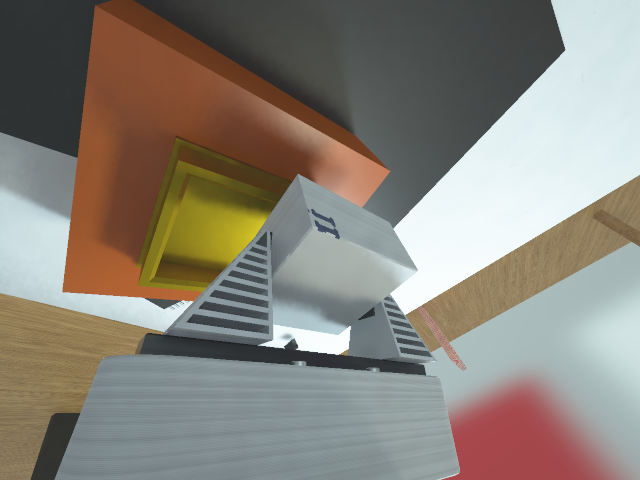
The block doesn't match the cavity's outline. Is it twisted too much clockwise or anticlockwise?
clockwise
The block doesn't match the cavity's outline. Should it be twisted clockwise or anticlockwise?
anticlockwise
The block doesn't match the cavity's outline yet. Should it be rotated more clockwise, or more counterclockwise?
It should be rotated more counterclockwise.
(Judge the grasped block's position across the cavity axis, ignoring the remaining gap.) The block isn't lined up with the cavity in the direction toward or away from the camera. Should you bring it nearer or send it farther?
Farther
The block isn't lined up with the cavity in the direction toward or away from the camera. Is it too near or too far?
Too near
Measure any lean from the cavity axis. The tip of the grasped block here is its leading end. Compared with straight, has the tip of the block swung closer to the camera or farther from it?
farther
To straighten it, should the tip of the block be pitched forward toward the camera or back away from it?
The tip should be pitched forward toward the camera.
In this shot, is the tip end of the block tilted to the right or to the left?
It's tilted to the right.
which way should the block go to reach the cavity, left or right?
left
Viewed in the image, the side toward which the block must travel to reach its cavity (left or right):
Left
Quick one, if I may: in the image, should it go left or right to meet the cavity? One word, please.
left
